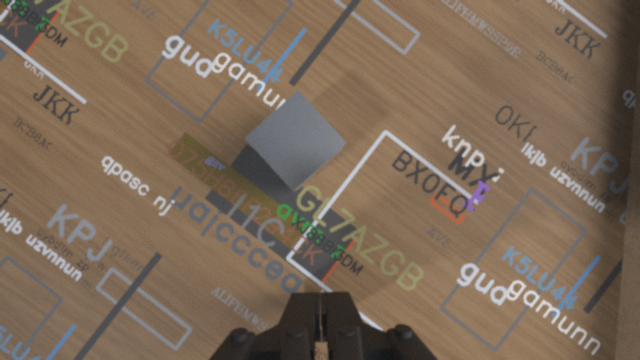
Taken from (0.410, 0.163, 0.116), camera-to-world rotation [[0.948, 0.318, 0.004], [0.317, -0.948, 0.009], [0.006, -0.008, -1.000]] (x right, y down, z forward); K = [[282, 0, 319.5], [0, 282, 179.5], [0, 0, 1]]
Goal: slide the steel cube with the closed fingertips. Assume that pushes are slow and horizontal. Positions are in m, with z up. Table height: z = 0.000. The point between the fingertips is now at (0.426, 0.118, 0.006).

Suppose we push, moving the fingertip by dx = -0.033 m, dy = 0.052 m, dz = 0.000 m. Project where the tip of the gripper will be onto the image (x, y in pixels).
(282, 150)

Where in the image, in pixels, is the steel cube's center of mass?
(298, 145)

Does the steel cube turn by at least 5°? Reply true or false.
true

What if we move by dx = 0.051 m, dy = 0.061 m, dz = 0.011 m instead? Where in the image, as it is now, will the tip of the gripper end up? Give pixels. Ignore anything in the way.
(511, 200)

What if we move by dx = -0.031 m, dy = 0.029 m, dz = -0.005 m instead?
(271, 207)

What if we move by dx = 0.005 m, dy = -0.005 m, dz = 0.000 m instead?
(328, 321)
